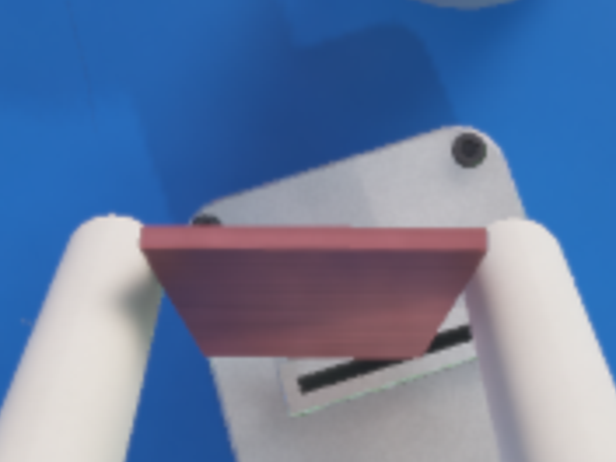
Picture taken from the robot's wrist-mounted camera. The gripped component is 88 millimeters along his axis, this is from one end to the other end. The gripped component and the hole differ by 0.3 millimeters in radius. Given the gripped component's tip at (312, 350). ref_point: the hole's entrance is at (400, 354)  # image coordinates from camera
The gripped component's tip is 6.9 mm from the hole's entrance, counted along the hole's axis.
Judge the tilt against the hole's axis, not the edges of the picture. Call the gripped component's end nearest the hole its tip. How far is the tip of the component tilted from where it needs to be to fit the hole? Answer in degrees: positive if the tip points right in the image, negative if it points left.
-4°
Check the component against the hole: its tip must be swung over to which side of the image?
Right
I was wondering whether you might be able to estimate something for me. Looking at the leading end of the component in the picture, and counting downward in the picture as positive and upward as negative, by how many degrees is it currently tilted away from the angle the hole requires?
+2°
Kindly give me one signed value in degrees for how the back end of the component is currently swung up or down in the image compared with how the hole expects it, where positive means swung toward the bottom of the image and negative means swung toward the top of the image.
-2°
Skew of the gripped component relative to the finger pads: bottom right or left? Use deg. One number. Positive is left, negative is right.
0
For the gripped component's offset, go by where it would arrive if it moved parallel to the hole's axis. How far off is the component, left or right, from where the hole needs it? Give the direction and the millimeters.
13.9 mm left
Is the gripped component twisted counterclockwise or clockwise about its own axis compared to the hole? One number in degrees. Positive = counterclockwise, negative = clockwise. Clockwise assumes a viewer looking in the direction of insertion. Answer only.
-17
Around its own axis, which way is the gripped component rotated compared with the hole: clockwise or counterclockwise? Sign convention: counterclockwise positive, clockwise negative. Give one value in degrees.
-17
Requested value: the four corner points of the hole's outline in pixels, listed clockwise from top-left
(296, 377), (498, 313), (504, 330), (301, 395)
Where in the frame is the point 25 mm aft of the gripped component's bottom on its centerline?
(312, 328)
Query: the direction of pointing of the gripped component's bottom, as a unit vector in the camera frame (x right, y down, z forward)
[0.01, 0.38, 0.93]
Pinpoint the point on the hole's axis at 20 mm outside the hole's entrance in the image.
(398, 341)
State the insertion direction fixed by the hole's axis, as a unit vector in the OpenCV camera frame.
[0.09, 0.35, 0.93]
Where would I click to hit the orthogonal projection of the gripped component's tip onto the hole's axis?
(399, 349)
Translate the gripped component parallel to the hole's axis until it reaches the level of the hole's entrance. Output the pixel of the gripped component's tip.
(315, 354)
